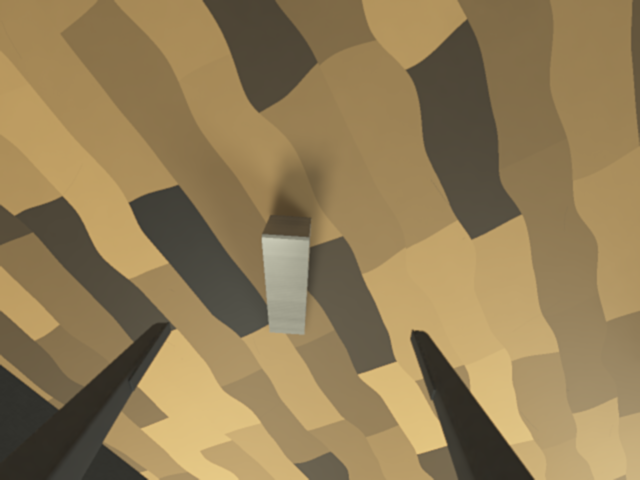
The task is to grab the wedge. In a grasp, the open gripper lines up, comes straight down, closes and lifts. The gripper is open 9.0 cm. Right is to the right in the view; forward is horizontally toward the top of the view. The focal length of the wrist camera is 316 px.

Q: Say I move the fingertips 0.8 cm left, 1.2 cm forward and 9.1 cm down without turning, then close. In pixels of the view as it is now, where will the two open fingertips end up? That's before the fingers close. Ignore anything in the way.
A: (218, 212) and (363, 217)

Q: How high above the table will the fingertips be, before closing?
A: 0.9 cm

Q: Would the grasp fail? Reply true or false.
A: true
